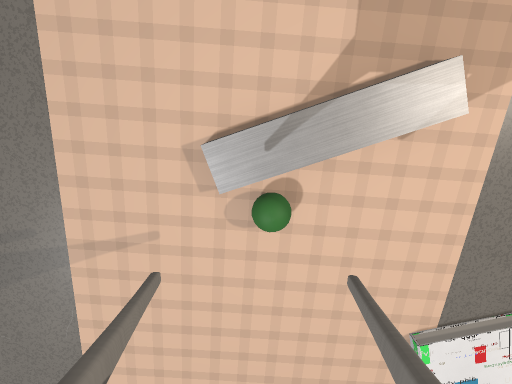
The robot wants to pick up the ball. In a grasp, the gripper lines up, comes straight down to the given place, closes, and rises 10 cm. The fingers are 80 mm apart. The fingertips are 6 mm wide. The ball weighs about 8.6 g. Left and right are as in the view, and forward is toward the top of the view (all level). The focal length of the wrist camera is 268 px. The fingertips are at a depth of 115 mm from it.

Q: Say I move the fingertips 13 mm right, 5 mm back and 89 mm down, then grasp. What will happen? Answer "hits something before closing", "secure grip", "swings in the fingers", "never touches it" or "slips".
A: secure grip
